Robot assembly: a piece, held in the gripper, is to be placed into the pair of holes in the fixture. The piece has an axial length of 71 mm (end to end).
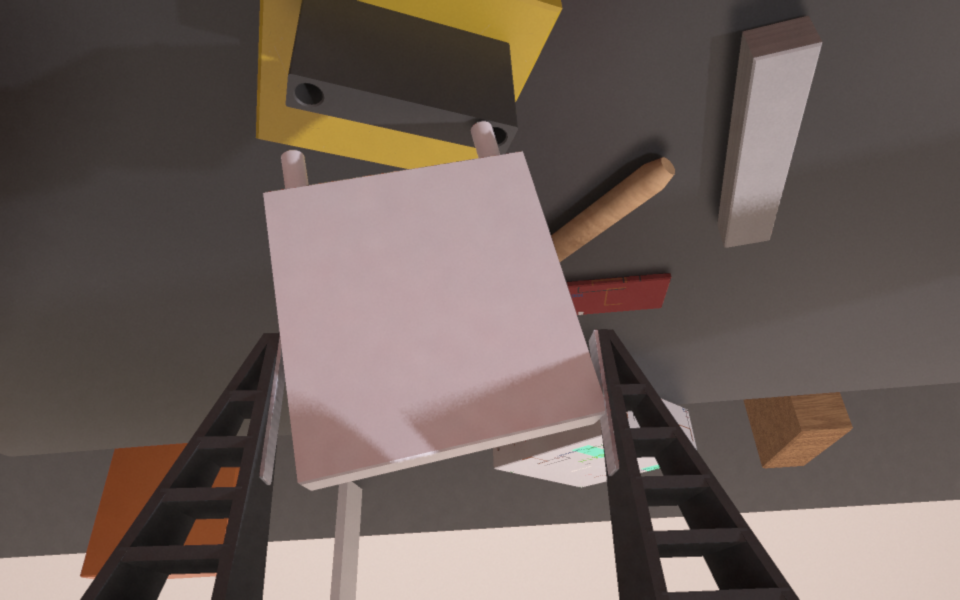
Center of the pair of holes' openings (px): (405, 117)
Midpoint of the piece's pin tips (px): (388, 140)
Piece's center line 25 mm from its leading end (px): (409, 235)
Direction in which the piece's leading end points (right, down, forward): [-0.23, -0.90, 0.38]
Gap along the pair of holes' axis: 5 mm
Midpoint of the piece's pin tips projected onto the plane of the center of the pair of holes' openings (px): (389, 125)

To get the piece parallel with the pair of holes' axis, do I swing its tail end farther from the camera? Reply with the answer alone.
No

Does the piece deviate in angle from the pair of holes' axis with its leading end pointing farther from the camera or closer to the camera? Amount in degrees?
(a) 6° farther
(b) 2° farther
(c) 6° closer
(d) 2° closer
c

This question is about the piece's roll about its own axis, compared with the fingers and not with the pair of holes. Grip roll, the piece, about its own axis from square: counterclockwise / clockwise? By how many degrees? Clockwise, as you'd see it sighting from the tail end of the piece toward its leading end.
1° clockwise

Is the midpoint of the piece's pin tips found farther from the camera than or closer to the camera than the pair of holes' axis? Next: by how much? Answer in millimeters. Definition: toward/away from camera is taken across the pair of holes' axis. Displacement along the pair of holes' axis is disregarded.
3 mm farther

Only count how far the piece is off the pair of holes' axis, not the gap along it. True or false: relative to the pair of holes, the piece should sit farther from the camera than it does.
False

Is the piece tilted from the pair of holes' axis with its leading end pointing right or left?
Left

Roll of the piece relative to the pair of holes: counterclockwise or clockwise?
Counterclockwise

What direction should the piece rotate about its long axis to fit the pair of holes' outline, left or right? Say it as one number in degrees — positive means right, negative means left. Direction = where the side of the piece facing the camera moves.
+16
